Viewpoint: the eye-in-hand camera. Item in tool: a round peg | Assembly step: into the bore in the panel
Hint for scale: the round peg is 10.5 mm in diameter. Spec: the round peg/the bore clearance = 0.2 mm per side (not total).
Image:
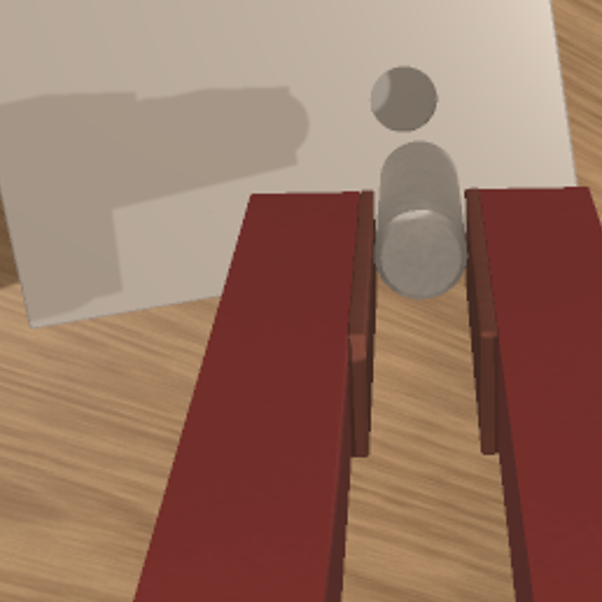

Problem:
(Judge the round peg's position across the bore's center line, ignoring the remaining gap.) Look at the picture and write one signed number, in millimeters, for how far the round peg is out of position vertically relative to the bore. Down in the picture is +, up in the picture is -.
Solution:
+3.3 mm

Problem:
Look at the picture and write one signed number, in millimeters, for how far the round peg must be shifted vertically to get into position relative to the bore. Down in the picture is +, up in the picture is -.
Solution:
-3.3 mm

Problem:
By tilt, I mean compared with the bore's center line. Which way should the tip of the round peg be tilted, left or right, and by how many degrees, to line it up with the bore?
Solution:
Left, 4 degrees
